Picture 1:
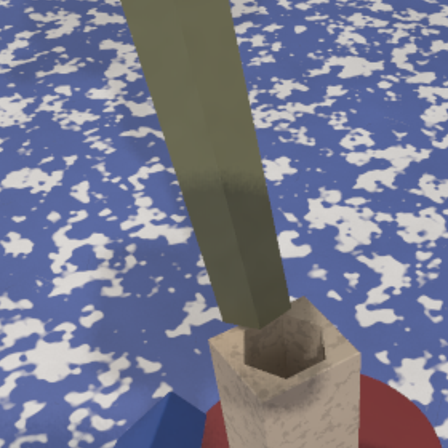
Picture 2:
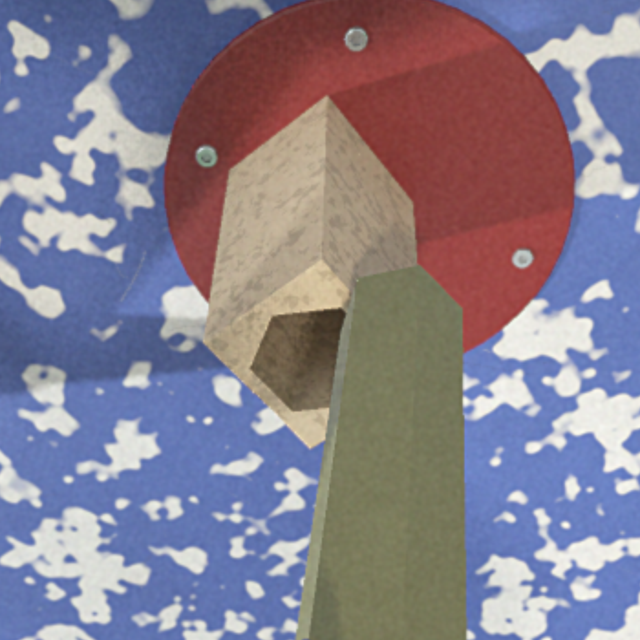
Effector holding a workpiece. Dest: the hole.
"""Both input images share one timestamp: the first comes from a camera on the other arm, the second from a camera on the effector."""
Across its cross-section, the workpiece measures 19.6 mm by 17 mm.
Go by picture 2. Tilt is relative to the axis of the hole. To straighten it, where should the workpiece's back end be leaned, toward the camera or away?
It should be leaned away from the camera.
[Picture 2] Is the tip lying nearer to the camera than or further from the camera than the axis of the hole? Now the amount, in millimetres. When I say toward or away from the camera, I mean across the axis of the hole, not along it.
Nearer, 8.4 mm
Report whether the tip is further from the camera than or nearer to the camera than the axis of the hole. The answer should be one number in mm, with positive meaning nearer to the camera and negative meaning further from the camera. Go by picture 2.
8.4
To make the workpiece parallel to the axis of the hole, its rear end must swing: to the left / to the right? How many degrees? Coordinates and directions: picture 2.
Right, 3.7 degrees
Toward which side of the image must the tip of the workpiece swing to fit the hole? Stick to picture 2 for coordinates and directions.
Left
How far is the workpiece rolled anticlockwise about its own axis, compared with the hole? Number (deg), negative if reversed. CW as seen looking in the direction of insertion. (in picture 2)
6.7
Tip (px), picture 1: x=254, y=301
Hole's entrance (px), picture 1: x=284, y=345
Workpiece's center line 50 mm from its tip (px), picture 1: x=206, y=115
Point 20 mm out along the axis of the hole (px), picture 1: x=278, y=279
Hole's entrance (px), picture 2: x=315, y=361
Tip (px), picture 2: x=401, y=320
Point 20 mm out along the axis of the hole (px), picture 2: x=313, y=437
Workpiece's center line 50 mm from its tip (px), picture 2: x=388, y=507
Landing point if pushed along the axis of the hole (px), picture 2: x=400, y=316
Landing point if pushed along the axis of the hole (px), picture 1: x=255, y=304
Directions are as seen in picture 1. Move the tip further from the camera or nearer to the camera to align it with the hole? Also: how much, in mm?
Nearer, 14.9 mm
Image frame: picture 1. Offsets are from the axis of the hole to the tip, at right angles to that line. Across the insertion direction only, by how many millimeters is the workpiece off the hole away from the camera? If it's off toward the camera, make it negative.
+14.9 mm
